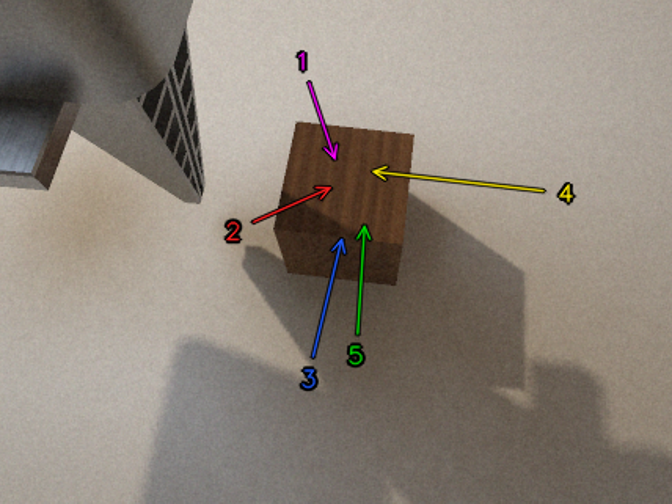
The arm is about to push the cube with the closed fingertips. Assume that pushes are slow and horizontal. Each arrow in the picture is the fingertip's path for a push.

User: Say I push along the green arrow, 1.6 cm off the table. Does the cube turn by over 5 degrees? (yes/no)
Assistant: yes
